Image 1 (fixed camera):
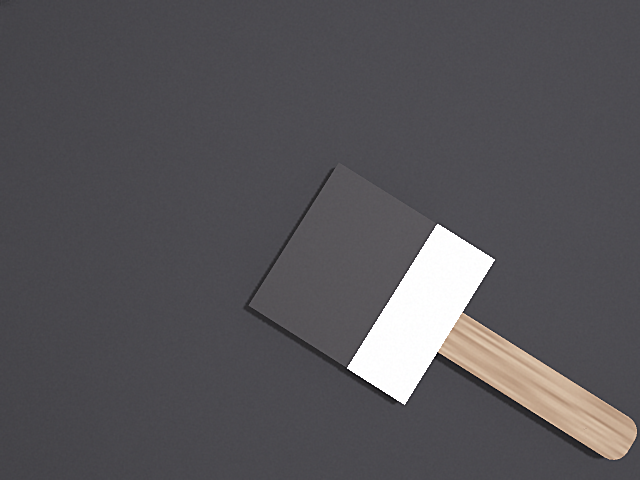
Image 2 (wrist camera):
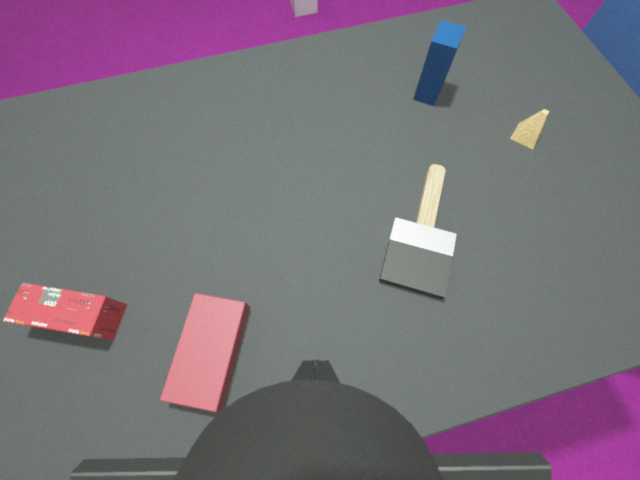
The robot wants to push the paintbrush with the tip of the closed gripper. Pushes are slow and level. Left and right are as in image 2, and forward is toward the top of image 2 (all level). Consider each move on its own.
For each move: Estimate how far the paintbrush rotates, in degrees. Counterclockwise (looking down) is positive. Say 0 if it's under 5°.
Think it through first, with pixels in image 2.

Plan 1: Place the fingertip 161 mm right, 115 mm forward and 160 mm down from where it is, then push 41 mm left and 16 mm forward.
Center of mass: [421, 237]
Path: [473, 254] to [432, 241]
Looking along the push, its line passes 1 mm left of the center of mass.
That leaves almost no lever to turn it.
Answer: 0

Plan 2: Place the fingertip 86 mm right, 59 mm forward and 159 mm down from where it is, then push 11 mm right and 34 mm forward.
Center of mass: [421, 237]
Path: [407, 308] to [414, 275]
The line of the push goes through the center of mass.
That leaves almost no lever to turn it.
Answer: 0
